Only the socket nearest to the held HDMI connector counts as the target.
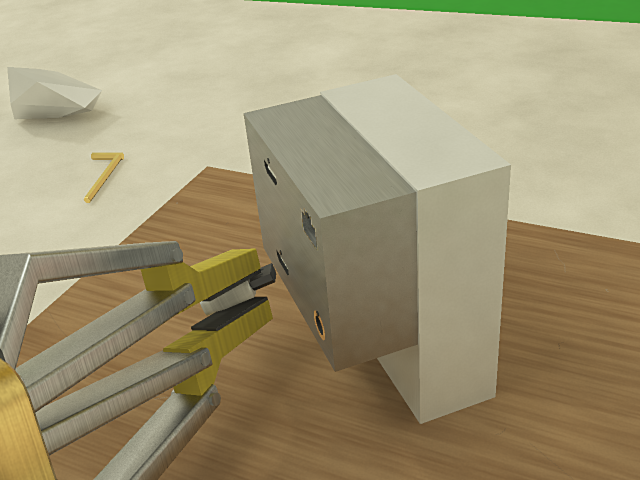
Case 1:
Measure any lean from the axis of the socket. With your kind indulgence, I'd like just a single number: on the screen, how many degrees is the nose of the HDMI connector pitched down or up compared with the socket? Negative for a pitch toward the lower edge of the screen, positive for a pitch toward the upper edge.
+7°
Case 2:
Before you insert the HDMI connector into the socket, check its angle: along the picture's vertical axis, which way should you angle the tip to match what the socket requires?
Down
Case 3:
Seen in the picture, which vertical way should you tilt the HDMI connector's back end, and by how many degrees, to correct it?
Up, 7°
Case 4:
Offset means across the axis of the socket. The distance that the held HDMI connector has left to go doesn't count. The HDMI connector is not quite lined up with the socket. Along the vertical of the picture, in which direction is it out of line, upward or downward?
Downward
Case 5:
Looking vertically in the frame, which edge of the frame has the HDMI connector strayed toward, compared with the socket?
The bottom edge
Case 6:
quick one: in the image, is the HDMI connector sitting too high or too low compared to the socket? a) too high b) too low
b
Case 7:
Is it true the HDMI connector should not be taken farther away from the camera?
Yes
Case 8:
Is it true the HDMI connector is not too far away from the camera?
No
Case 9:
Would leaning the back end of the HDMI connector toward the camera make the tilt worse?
No
